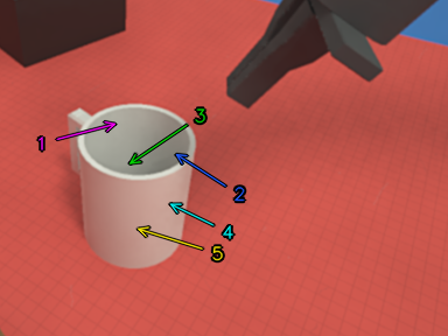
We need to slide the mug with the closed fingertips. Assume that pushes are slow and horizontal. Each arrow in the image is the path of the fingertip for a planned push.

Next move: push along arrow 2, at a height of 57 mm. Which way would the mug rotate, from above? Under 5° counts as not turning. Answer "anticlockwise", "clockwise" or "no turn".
anticlockwise

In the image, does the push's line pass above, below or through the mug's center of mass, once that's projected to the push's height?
Above it

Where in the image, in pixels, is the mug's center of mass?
(128, 187)

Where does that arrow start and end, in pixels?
From (225, 185) to (176, 154)
